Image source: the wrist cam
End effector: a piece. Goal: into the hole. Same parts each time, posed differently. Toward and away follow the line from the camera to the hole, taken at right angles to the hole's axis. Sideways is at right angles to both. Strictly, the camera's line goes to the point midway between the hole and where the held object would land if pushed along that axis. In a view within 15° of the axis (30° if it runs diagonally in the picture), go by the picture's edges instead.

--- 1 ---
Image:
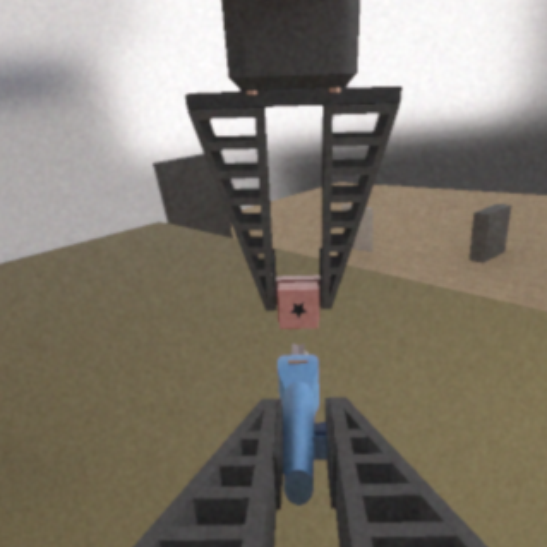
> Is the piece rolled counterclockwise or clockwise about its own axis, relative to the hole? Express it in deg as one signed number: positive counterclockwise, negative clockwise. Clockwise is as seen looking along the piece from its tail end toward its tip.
0
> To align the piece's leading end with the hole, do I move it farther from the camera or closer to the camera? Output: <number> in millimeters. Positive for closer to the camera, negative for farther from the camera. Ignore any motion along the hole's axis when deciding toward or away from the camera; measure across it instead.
0.0
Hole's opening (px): (298, 309)
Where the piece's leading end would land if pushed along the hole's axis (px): (298, 309)

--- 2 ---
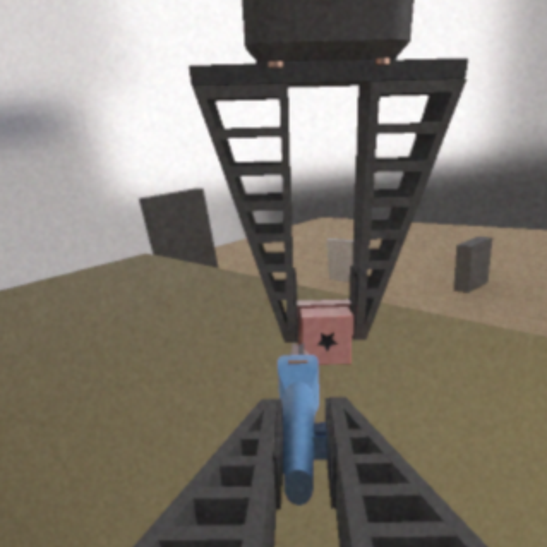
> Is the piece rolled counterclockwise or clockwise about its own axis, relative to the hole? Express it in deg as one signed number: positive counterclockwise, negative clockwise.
0
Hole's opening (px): (327, 341)
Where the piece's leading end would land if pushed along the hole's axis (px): (298, 347)

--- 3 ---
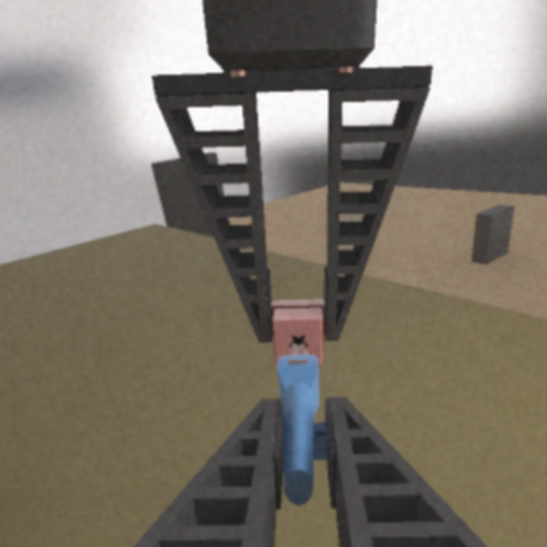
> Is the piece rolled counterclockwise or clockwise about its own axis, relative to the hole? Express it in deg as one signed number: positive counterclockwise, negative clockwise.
0
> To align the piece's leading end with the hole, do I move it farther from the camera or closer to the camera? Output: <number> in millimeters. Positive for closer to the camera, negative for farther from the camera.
-0.1
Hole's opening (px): (298, 343)
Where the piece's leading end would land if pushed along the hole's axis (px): (298, 342)

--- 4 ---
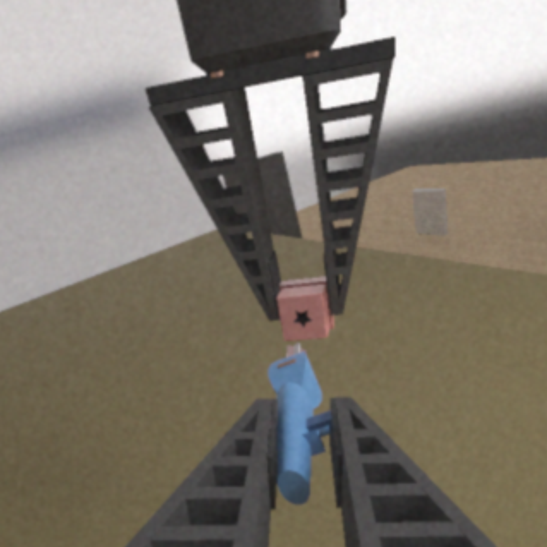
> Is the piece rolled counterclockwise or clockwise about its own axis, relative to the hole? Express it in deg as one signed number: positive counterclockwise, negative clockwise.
13
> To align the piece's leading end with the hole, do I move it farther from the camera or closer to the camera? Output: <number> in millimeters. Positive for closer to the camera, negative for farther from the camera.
4.3
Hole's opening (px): (302, 318)
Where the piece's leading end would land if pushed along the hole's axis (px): (303, 328)

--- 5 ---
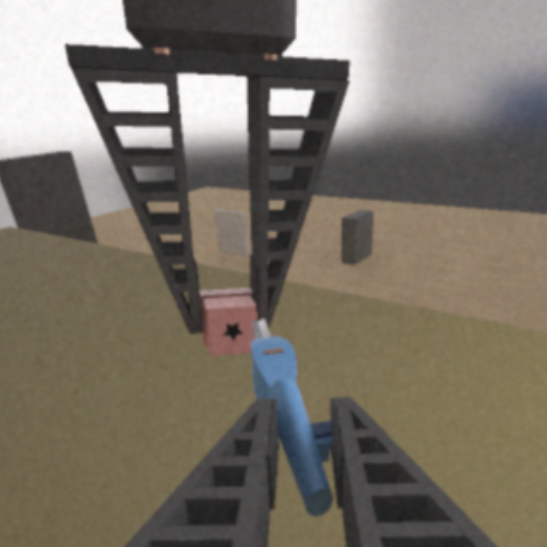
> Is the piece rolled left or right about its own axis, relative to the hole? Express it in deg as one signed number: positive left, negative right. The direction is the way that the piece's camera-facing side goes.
2
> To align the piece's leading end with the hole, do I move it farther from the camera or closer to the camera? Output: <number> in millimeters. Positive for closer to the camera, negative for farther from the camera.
-2.6
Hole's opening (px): (232, 331)
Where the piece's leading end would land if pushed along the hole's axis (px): (251, 315)

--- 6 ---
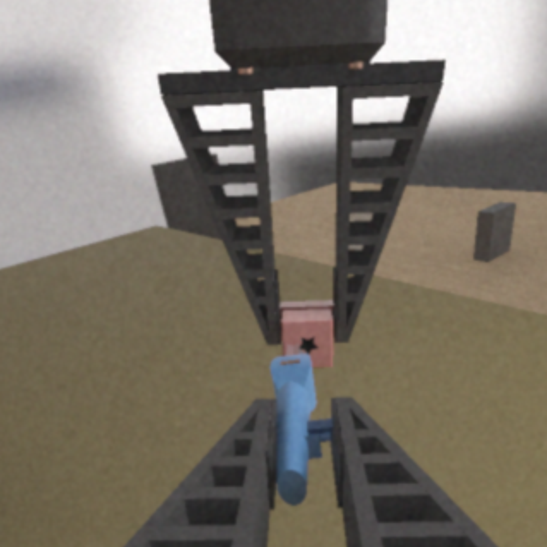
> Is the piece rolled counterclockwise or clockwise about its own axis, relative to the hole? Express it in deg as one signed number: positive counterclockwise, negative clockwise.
6
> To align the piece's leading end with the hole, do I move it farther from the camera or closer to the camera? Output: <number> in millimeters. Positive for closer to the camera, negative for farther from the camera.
0.2
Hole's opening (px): (307, 345)
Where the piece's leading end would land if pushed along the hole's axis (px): (294, 346)

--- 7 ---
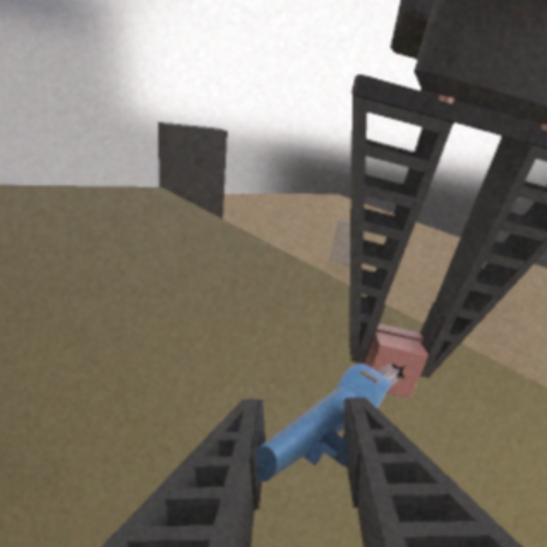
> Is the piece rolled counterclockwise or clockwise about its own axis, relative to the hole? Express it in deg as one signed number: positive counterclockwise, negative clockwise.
-8
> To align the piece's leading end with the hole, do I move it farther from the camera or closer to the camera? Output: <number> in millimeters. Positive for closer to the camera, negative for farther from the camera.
-5.3
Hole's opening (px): (396, 372)
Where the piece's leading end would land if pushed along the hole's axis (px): (387, 364)
